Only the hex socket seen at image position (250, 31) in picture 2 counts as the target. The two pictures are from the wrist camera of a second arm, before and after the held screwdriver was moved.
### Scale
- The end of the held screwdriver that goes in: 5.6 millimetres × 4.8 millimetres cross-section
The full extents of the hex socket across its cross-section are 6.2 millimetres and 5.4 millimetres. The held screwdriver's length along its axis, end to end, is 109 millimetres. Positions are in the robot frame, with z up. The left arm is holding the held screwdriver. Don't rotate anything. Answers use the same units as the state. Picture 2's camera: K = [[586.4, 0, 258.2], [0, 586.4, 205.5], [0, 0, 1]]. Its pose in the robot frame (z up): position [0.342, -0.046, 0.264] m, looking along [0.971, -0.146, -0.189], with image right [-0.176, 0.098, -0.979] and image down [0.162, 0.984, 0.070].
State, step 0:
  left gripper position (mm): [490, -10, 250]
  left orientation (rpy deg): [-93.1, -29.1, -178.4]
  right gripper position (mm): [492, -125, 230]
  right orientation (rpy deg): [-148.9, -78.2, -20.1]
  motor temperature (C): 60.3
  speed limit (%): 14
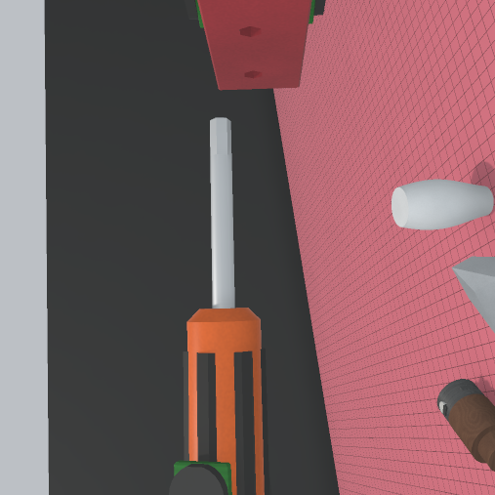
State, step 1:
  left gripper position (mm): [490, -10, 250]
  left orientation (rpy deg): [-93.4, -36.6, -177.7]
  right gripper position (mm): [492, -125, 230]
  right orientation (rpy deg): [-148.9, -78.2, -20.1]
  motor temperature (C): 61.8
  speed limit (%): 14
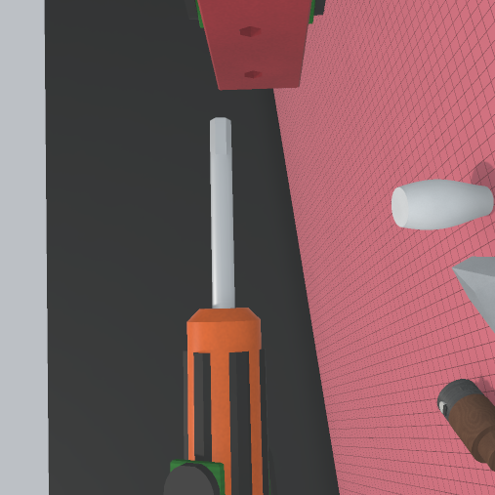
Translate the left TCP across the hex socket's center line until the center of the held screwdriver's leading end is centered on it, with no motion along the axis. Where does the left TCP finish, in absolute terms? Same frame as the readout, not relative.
[481, -9, 243]
